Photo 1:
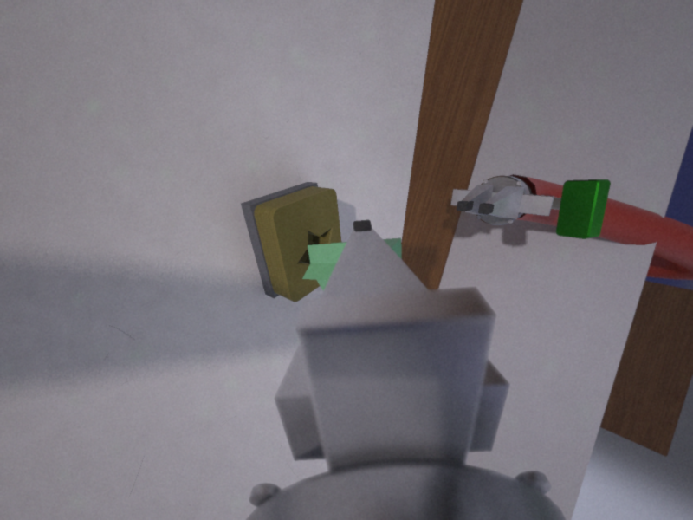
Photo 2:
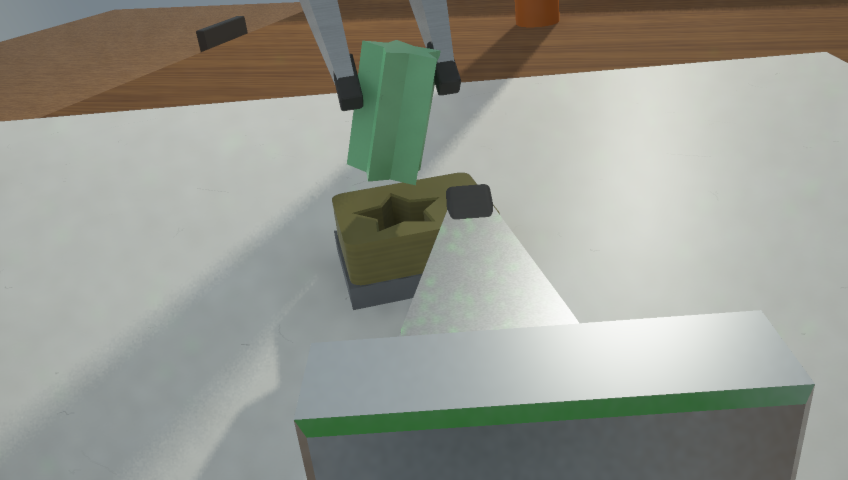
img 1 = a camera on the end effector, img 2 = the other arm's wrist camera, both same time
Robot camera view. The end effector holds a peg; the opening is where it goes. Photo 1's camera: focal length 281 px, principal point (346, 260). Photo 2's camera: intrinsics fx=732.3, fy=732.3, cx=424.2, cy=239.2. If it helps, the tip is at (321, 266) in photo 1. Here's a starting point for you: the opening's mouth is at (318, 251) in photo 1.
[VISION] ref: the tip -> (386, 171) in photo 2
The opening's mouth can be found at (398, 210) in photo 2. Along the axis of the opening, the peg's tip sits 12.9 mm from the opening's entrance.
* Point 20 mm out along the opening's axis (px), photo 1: (342, 258)
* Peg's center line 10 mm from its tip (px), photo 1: (333, 266)
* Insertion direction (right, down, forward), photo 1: [-0.78, -0.23, 0.59]
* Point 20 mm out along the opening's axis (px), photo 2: (392, 163)
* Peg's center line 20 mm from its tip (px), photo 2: (393, 123)
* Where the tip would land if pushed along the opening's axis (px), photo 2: (389, 200)
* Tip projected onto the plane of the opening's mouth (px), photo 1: (306, 261)
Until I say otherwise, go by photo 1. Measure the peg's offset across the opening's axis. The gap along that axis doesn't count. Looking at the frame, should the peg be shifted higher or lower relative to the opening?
Higher
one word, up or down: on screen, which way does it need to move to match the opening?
up
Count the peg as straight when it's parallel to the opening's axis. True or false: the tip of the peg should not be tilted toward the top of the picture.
False
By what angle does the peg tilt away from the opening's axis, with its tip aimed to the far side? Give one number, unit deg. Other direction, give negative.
9
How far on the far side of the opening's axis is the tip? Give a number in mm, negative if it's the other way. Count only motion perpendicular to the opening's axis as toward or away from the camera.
-8
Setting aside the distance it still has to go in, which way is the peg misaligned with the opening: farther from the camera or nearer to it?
Nearer
